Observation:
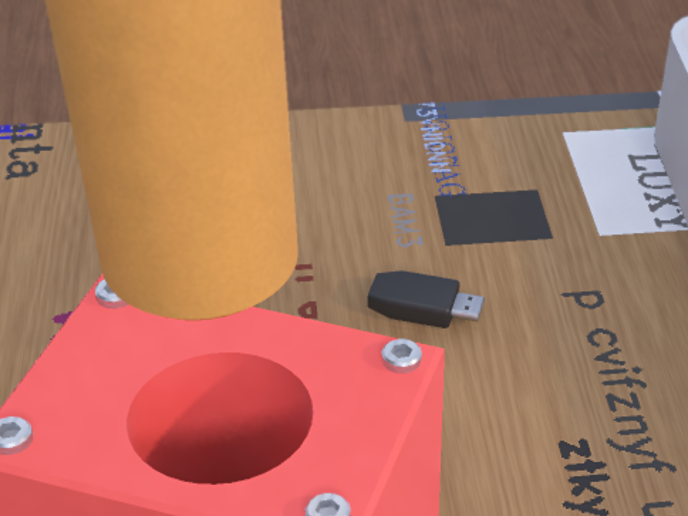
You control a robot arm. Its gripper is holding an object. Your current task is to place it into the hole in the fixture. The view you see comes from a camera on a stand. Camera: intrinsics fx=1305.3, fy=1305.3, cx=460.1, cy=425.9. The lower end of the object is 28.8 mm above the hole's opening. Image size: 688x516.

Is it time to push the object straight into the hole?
Yes. It's lined up and straight, so guide it straight in.
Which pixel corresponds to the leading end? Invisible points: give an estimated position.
(201, 266)
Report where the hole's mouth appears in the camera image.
(220, 415)
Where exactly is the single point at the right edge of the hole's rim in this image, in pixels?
(312, 403)
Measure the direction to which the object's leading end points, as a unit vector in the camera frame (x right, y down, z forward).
[-0.03, 0.69, 0.72]
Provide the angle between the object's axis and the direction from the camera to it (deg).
51 degrees
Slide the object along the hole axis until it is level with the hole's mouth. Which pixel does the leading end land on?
(222, 415)
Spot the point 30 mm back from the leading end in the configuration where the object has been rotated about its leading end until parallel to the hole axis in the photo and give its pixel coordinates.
(174, 69)
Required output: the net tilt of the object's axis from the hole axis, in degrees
0 degrees
